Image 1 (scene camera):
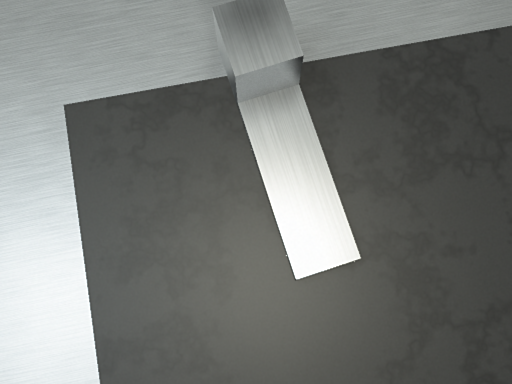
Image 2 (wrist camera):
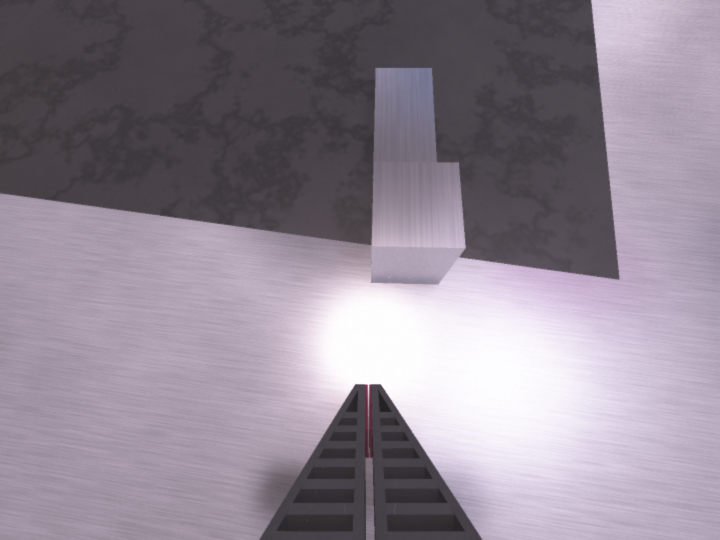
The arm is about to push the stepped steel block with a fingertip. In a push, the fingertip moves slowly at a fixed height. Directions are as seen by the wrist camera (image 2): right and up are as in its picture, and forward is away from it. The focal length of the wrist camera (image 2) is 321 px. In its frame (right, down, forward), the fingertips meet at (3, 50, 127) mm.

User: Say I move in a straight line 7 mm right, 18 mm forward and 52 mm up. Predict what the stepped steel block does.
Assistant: It slides along with almost no turn.

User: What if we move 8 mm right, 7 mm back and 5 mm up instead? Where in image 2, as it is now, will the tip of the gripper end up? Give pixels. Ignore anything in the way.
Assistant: (389, 392)

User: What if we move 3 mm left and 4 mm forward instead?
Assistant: (361, 393)

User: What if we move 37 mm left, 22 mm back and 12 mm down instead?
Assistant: (257, 461)
